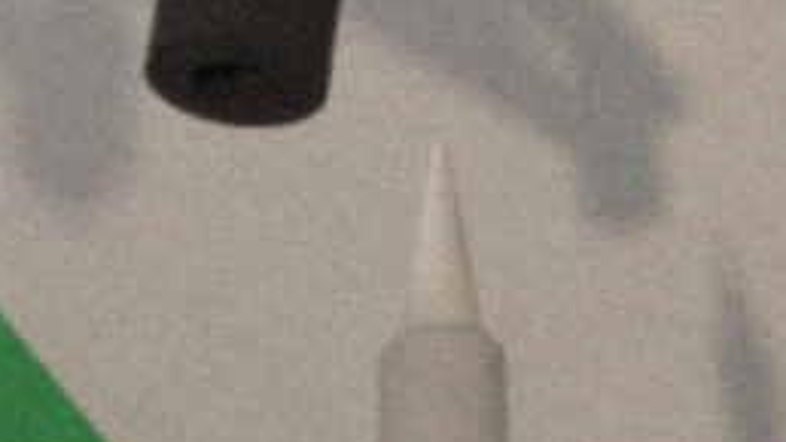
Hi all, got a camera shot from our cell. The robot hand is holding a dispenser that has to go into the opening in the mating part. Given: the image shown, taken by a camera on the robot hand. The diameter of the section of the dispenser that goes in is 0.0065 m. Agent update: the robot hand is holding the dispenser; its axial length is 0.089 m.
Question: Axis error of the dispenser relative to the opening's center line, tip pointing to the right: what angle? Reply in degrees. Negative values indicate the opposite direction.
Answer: -6
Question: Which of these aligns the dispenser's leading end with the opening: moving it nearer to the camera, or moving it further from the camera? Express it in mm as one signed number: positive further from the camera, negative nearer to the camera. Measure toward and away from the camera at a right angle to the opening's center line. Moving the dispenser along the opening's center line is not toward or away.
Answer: 2.7
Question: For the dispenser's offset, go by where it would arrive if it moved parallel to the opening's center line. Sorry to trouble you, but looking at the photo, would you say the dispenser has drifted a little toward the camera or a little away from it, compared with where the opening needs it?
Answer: toward
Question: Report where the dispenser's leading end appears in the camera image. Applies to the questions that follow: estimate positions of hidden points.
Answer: (439, 144)
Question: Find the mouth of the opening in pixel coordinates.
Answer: (236, 83)
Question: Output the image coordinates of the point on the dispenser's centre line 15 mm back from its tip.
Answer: (441, 316)
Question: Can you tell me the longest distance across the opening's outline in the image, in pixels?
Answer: 90
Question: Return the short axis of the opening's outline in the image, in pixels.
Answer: 43
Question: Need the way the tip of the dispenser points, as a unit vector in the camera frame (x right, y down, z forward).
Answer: [-0.02, -0.88, 0.47]
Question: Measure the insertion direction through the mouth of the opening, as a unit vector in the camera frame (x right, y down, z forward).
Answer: [0.08, -0.87, 0.48]
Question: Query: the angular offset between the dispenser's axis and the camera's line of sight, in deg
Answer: 62
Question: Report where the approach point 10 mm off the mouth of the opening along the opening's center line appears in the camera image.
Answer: (219, 191)
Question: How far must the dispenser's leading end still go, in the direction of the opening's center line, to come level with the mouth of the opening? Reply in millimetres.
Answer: 4.6 mm
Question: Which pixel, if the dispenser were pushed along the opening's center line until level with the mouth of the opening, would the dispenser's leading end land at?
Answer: (444, 94)
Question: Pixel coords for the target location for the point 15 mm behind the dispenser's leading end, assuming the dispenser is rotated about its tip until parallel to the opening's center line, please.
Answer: (422, 315)
